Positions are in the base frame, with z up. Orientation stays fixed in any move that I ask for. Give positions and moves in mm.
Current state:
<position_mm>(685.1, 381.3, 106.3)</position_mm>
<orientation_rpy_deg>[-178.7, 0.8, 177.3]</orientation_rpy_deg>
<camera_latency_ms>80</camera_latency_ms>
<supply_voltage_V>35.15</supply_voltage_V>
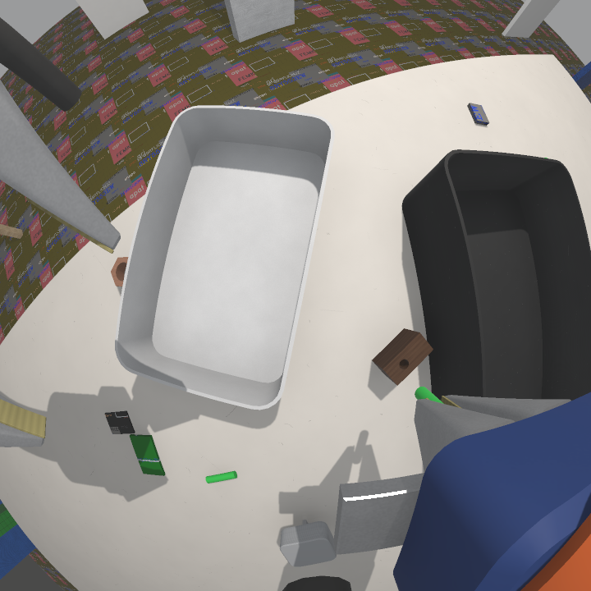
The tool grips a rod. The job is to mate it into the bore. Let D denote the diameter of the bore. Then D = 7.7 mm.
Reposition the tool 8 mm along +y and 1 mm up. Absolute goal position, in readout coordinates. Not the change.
(685.1, 389.3, 107.3)
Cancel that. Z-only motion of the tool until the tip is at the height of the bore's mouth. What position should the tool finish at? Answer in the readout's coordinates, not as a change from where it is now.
(685.1, 381.3, 49.6)
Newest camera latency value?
80 ms
